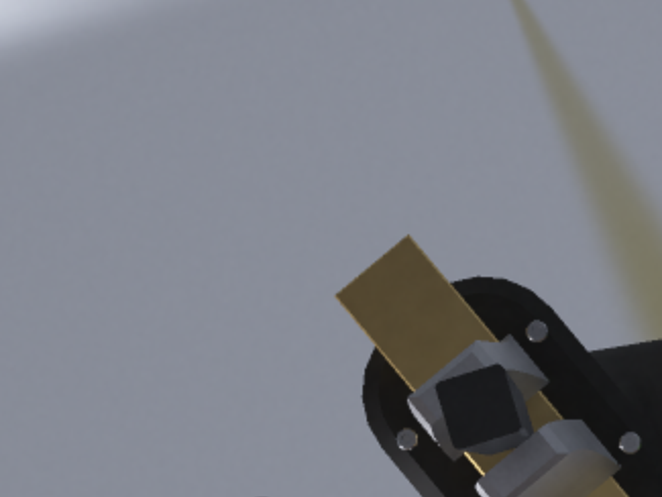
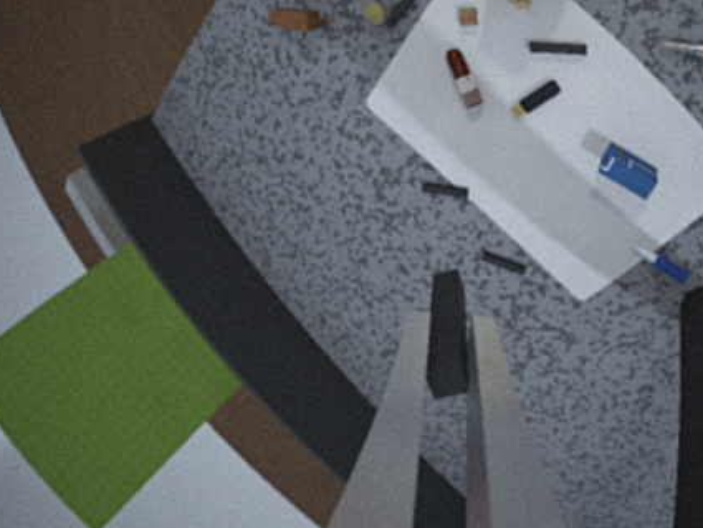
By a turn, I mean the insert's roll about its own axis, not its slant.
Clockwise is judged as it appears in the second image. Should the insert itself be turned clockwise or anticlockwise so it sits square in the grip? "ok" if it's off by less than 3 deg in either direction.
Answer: clockwise
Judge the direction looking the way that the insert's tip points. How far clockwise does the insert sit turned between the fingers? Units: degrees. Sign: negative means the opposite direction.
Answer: -23
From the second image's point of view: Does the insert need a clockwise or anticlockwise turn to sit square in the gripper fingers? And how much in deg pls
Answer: 23 deg clockwise
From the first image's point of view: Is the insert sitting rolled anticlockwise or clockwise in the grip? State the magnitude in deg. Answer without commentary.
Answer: 23 deg clockwise
